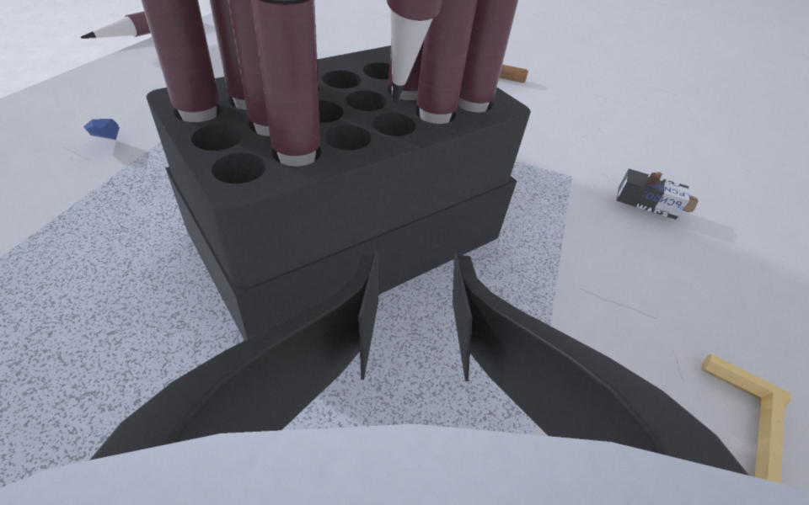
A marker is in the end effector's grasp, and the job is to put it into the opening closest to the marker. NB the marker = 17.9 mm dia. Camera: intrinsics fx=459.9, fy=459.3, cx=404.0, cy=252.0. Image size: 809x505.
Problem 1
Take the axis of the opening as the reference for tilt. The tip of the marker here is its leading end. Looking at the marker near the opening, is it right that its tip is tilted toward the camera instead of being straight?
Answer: No
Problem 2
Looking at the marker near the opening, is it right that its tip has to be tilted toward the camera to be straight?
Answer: Yes
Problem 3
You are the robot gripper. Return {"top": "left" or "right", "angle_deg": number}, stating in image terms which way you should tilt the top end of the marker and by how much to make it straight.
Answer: {"top": "left", "angle_deg": 4}
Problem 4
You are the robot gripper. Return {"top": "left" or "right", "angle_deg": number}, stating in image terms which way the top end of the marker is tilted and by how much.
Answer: {"top": "right", "angle_deg": 4}
